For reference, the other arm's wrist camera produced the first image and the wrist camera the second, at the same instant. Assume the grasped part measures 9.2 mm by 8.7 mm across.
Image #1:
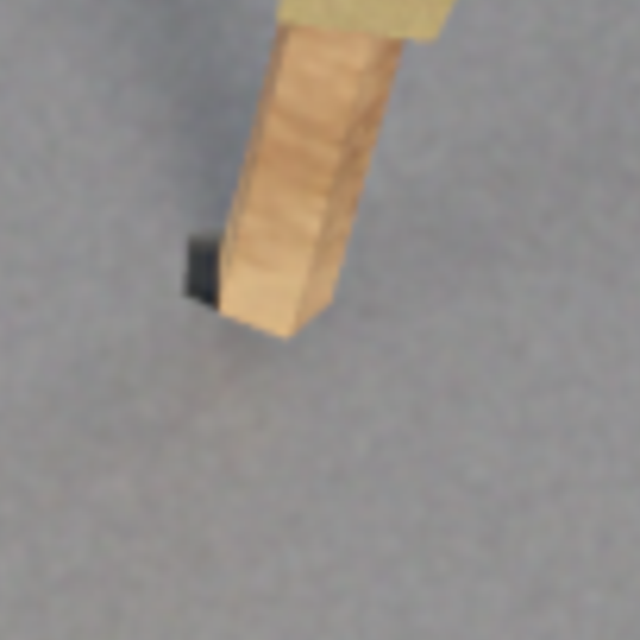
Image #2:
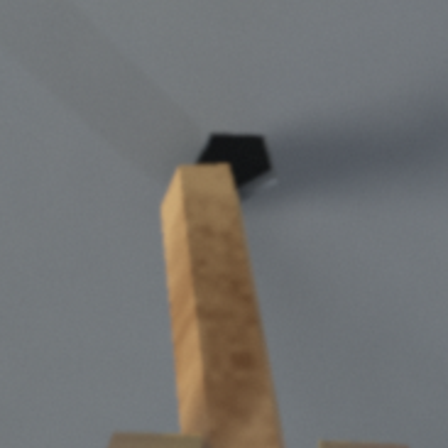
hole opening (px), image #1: (239, 271)
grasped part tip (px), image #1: (268, 292)
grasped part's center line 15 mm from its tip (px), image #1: (306, 153)
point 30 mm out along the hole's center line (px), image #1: (314, 7)
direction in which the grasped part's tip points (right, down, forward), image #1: [-0.08, 0.72, 0.69]
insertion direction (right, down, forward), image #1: [-0.07, 0.66, 0.74]
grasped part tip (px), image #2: (201, 194)
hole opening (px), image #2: (235, 167)
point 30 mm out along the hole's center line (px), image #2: (249, 376)
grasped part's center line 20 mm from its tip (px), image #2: (220, 328)
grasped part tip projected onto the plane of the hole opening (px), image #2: (201, 180)
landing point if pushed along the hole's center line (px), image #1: (263, 312)

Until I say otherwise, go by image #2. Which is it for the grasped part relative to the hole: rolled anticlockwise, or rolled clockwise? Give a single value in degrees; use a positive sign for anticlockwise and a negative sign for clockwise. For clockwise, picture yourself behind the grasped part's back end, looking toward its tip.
+2

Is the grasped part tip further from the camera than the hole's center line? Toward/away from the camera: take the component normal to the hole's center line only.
yes

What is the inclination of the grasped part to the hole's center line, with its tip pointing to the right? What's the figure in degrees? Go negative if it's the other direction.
-4

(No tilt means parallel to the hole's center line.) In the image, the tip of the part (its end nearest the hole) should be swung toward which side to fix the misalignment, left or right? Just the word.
right

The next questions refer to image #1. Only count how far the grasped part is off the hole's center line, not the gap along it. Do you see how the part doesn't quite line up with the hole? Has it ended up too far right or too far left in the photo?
It's ended up too far right.
